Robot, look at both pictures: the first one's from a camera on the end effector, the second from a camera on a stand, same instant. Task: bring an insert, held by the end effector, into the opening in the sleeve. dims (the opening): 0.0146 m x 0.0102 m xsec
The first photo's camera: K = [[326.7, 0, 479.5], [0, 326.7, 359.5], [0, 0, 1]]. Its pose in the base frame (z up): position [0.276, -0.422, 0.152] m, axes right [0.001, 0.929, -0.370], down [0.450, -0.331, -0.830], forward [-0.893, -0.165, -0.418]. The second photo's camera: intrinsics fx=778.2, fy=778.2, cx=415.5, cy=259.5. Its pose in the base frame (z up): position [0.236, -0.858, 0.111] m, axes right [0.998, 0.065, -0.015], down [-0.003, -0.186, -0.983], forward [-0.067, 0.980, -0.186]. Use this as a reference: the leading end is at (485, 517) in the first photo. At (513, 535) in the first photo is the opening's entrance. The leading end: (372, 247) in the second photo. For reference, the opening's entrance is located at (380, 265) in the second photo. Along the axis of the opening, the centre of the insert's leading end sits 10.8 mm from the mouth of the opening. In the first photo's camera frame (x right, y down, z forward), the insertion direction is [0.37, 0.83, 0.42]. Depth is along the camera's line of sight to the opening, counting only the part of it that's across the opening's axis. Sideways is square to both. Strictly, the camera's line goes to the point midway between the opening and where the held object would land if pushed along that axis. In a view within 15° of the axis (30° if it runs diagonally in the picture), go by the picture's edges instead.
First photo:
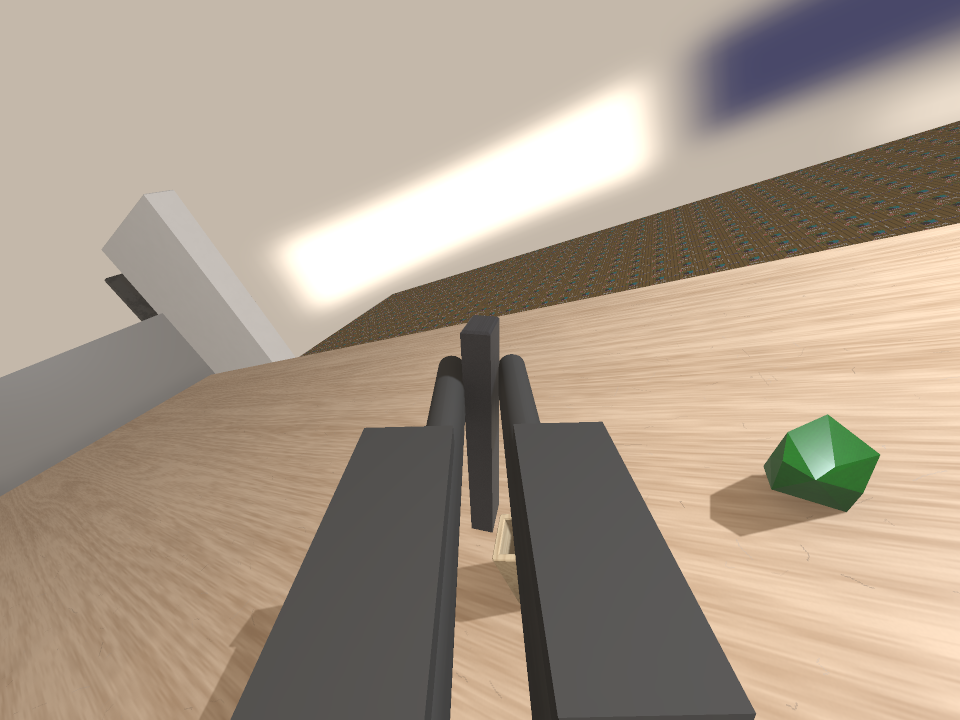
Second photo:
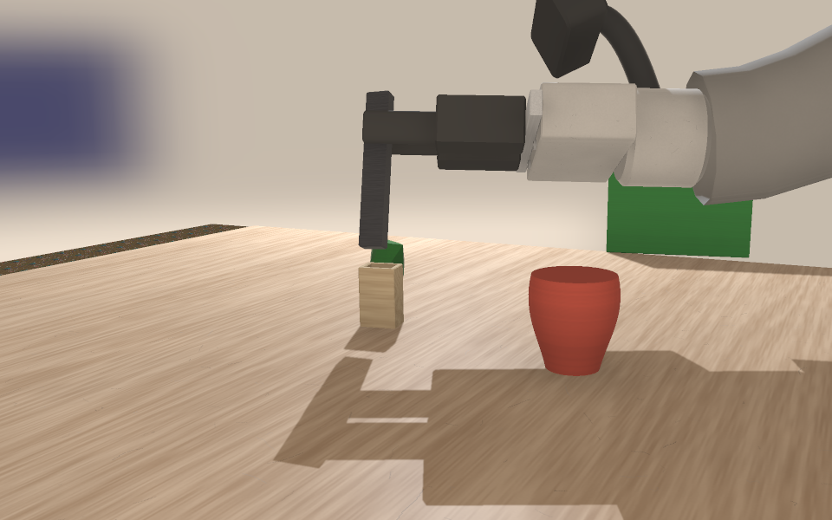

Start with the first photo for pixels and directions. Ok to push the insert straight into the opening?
No. Tilt the insert's top 18° to the left and 10° away from the viewer, pivoting on its leading end. Shift the insert 6.2 mm to the right and 5.7 mm toward the viewer. Then push it straight in.

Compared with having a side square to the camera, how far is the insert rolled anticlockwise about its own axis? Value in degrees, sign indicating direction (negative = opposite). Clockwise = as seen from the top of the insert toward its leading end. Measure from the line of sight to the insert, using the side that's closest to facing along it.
-14

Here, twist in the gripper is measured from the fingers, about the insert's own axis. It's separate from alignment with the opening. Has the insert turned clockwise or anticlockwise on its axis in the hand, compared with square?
clockwise
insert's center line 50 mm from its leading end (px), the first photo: (483, 419)
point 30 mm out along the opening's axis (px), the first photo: (486, 485)
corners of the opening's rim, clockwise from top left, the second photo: (364, 266), (371, 263), (396, 264), (390, 267)
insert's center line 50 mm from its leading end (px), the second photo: (377, 155)
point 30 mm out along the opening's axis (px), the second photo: (379, 209)
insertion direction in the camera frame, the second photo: [0.02, 0.98, 0.19]
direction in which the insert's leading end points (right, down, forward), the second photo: [-0.04, 0.99, -0.16]
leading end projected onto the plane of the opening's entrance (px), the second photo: (373, 268)
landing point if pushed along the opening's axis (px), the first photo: (495, 533)
